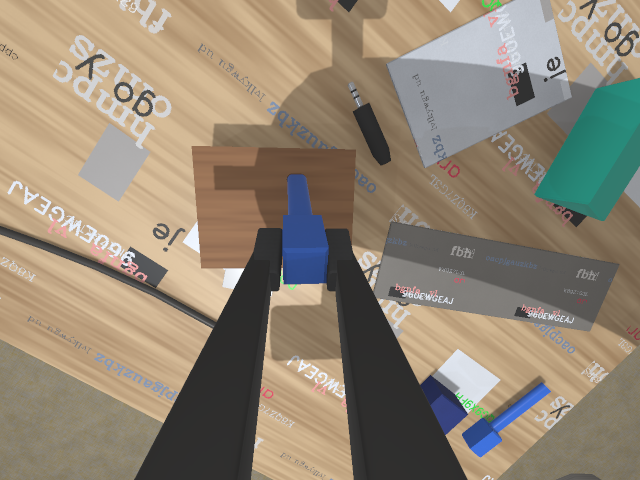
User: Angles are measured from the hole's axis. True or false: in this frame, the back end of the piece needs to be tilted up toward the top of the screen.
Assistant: True
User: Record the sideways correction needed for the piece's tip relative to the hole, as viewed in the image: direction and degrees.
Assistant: Right, 2°
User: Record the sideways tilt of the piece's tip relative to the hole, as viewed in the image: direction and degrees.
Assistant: Left, 2°
